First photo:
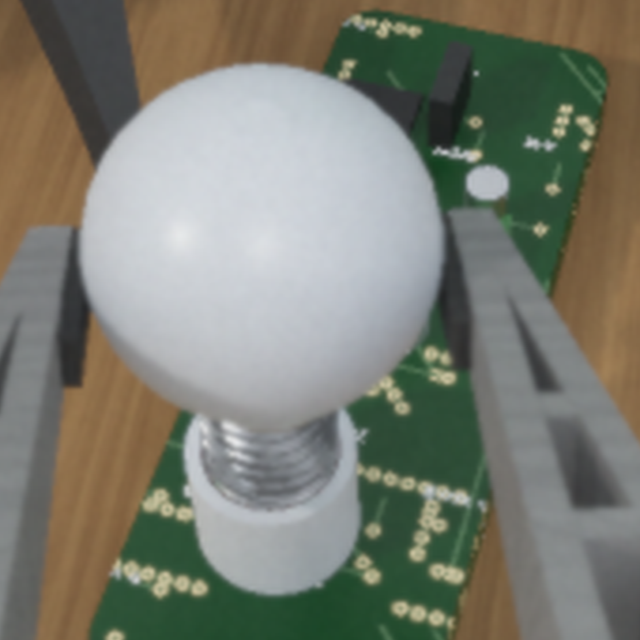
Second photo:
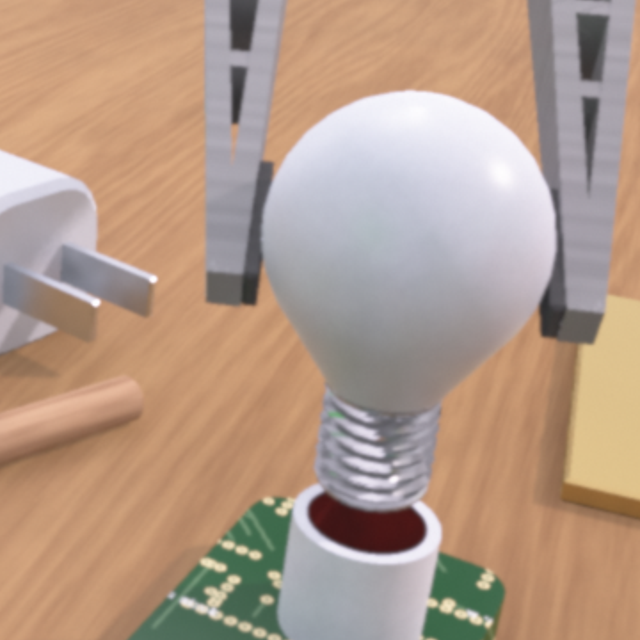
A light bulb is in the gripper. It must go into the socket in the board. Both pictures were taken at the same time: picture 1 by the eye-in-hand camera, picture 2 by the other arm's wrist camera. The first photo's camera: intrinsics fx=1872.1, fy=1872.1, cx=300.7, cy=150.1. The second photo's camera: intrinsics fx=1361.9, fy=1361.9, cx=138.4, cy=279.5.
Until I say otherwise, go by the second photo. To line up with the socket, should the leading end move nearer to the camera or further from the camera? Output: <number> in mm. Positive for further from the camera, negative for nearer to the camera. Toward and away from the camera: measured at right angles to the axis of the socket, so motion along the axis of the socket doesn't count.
-2.5
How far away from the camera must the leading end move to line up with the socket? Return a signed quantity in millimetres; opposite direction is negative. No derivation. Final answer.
-2.5
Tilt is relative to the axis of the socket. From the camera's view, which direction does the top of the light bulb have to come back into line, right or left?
Right
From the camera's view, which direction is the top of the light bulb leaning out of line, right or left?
Left
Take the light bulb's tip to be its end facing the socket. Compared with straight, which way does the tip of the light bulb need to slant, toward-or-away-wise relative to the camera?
Toward the camera
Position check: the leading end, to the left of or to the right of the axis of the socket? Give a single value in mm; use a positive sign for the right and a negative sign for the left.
-0.3
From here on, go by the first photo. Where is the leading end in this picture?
[270, 454]
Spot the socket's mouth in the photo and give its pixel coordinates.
[270, 447]
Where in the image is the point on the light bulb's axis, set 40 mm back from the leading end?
[257, 130]
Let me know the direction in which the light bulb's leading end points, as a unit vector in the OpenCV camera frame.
[0.01, 0.69, 0.73]
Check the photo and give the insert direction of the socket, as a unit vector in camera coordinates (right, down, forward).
[0.04, 0.64, 0.77]
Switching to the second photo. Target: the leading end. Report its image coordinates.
[370, 479]
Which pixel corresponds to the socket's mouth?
[366, 519]
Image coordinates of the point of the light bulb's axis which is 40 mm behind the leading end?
[423, 112]
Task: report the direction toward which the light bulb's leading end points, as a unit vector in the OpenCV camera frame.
[-0.04, 0.89, 0.45]
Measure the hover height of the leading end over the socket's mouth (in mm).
3.2 mm
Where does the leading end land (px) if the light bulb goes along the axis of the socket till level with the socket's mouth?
[366, 506]
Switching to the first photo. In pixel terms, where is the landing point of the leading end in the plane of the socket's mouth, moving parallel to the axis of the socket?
[272, 473]
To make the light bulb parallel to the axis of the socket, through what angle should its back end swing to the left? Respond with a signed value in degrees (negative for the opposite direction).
2.1
